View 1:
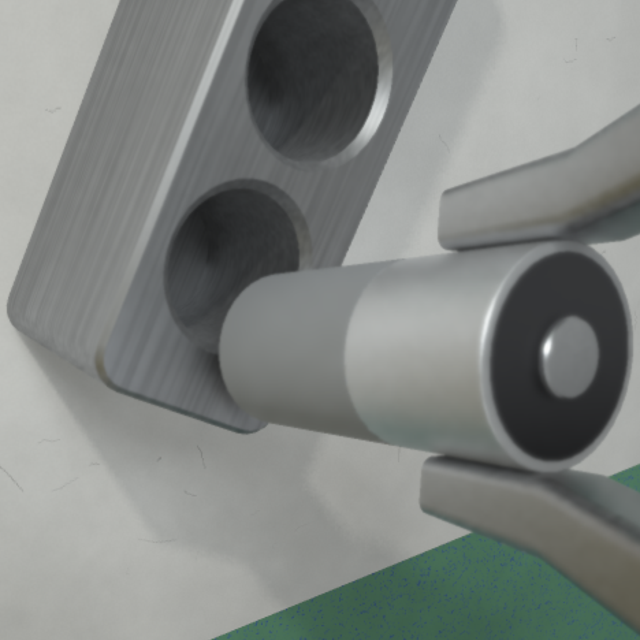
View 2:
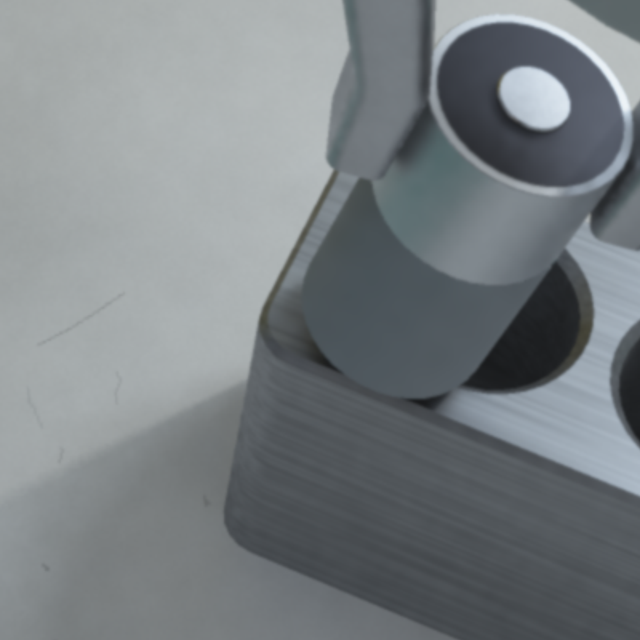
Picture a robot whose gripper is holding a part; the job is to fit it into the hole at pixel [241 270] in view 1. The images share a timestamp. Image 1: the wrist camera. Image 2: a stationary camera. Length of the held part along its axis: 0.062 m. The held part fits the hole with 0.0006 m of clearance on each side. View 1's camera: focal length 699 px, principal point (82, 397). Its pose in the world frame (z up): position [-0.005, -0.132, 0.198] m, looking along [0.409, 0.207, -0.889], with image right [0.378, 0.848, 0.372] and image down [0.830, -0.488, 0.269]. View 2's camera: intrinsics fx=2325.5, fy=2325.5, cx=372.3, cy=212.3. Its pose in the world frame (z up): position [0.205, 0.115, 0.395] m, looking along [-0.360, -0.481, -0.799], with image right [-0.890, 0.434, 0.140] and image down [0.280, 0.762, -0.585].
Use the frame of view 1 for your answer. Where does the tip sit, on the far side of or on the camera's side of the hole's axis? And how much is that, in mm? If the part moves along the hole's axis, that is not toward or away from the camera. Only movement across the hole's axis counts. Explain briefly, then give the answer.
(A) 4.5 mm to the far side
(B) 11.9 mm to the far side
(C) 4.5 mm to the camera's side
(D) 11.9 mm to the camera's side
View 1: tip at (281, 349), hole at (241, 270)
View 2: tip at (394, 312), hole at (485, 299)
Let g be the gap along the axis, d the offset away from view 1's camera, and s the offset downward in view 1
s ≈ 14.4 mm
In view 1 it looks 12.3 mm out along the axis: 0.57 g + 0.82 d - 0.06 s = 12.3
In view 2 it looks -6.8 mm out along the axis: 0.58 g - 0.81 d - 0.04 s = -6.8
Solving: g = 5.9 mm, d = 11.9 mm
Final answer: B
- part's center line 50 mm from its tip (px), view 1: (491, 355)
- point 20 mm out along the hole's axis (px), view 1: (300, 281)
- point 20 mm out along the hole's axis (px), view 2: (507, 232)
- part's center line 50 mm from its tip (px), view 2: (504, 144)
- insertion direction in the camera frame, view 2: [-0.14, 0.58, 0.80]
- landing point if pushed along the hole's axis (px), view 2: (389, 332)
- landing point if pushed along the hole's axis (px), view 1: (264, 344)
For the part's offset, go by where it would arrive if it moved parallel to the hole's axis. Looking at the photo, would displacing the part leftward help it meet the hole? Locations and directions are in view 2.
No
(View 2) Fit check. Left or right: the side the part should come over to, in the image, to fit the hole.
Right
